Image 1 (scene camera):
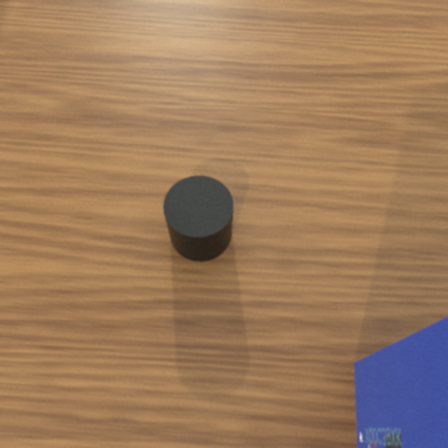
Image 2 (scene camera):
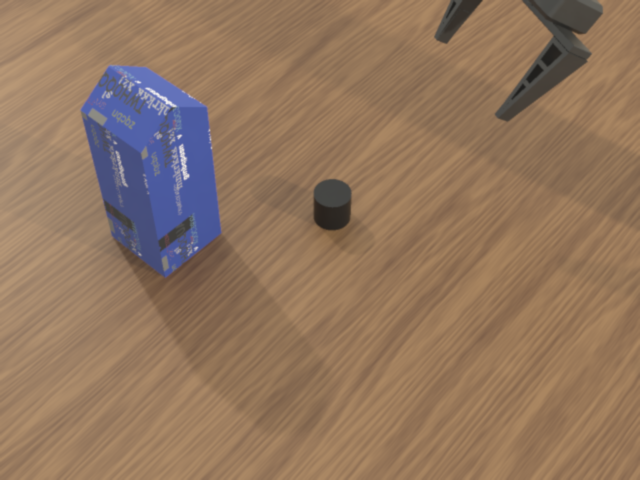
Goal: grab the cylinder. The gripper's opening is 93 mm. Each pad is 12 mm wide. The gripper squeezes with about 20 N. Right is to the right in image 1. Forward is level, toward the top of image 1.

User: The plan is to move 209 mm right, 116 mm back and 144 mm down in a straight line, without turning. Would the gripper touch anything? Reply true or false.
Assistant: true
